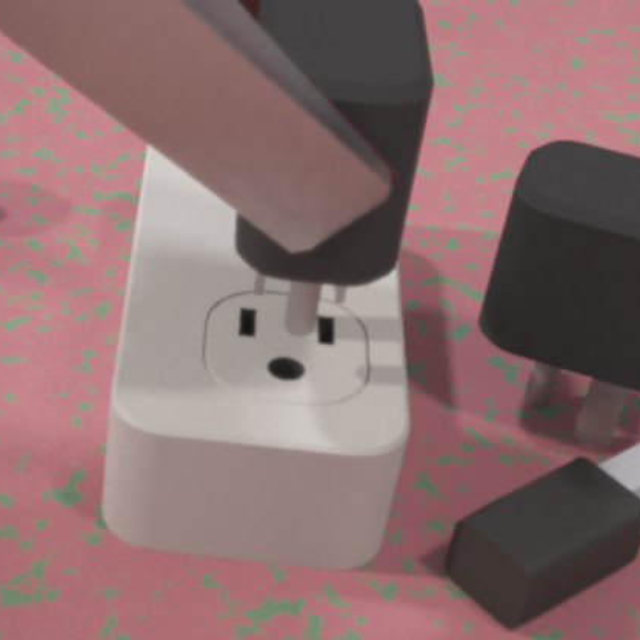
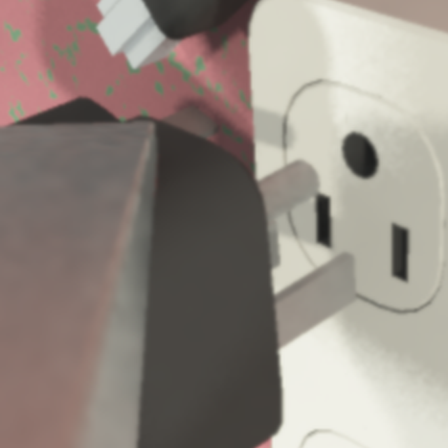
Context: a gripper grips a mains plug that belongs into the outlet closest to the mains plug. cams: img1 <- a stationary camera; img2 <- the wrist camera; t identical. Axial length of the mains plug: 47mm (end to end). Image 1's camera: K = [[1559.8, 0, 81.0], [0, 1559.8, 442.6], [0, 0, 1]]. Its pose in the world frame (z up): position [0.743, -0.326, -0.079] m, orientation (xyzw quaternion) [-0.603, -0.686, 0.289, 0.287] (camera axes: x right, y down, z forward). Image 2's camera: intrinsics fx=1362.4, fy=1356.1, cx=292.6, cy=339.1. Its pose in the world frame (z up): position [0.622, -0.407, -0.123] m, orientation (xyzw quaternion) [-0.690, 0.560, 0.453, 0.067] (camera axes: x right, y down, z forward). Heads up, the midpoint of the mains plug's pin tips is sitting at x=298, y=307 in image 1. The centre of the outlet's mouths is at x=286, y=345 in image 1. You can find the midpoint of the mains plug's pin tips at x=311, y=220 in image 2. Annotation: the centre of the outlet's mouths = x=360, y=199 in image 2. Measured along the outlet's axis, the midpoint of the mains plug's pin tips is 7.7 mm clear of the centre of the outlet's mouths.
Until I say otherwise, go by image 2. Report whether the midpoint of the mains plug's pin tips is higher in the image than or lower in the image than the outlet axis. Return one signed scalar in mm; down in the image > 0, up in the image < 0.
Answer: -1
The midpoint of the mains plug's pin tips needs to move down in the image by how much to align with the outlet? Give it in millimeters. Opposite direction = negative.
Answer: 1
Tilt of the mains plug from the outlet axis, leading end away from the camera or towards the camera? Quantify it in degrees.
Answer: Towards, 2°
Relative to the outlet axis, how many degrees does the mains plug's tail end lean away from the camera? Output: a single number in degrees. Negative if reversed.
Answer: 2
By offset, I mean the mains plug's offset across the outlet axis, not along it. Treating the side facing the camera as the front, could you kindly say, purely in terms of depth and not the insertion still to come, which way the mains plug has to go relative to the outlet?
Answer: Toward the front
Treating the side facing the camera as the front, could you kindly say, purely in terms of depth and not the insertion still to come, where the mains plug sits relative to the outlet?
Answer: Behind it
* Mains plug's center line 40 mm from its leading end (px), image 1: x=338, y=70
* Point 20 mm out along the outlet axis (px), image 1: x=304, y=241
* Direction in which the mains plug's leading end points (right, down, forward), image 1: [-0.05, 0.77, 0.63]
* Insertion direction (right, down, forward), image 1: [-0.05, 0.74, 0.67]
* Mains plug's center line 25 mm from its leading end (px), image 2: x=151, y=313
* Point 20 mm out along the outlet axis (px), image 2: x=241, y=261
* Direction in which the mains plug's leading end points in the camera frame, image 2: [0.70, -0.45, 0.56]
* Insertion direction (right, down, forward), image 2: [0.70, -0.41, 0.58]
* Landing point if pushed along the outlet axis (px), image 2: x=355, y=197
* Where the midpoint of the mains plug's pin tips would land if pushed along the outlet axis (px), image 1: x=291, y=346
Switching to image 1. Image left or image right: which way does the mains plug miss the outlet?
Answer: Image right
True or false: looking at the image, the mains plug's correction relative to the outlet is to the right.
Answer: False
